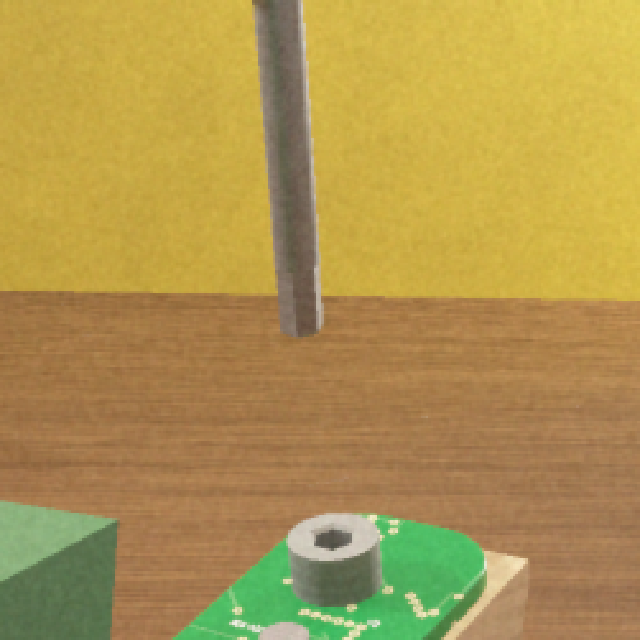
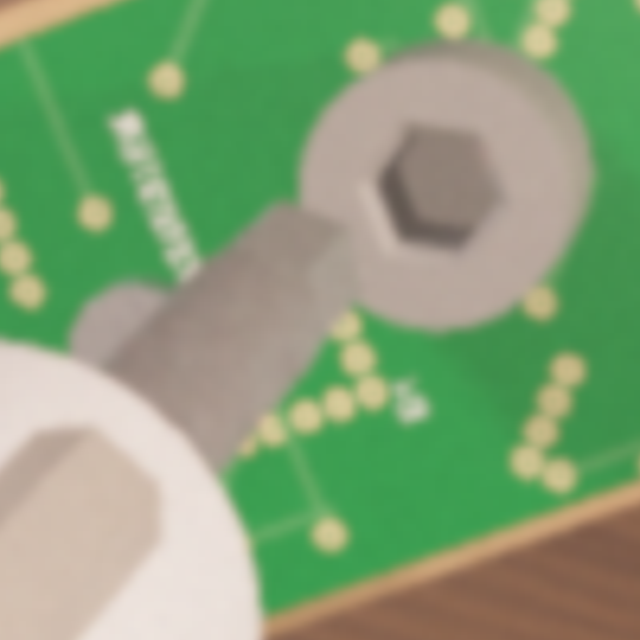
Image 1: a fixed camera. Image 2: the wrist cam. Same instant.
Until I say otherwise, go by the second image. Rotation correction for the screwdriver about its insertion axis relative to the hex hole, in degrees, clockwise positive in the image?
-12
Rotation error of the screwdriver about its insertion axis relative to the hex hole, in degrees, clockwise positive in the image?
+12
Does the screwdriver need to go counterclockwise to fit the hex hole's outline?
Yes
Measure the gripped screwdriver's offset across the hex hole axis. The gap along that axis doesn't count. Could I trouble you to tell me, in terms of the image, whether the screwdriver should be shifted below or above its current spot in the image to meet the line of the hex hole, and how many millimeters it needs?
Below, 2.3 mm
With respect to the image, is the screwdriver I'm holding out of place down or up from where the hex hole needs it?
up
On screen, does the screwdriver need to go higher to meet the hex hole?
No
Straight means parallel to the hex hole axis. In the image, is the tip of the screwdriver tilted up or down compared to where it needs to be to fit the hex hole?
up
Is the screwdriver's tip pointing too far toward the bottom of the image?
No
